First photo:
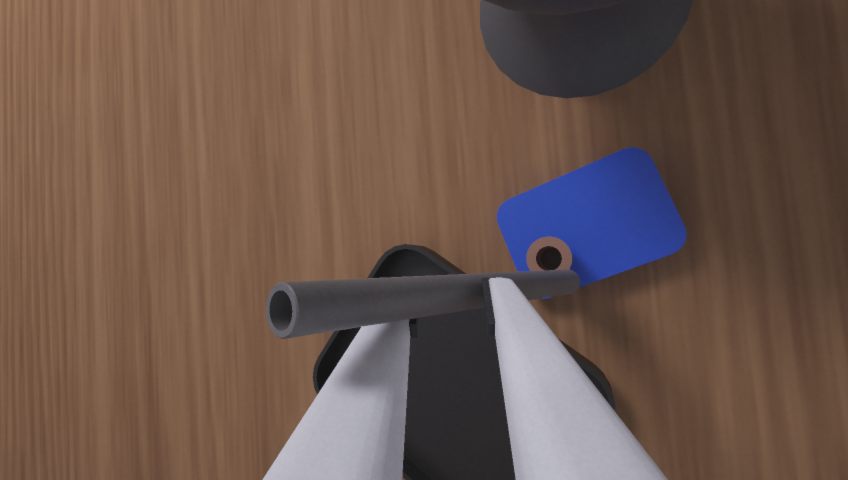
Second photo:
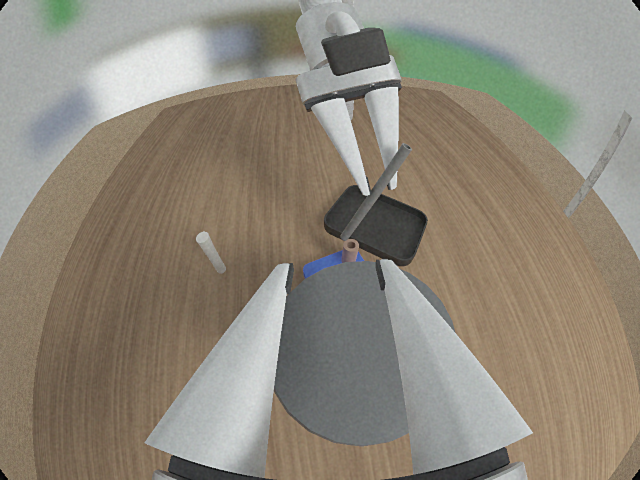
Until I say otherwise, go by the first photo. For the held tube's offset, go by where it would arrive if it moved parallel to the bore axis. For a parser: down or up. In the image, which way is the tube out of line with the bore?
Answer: down
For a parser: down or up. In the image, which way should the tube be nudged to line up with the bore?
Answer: up
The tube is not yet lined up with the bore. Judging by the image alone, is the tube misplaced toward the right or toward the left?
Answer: Toward the right
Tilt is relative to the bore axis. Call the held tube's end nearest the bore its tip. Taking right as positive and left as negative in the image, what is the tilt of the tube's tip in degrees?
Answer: 21°
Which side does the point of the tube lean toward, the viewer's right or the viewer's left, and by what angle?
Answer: The viewer's right, 21°
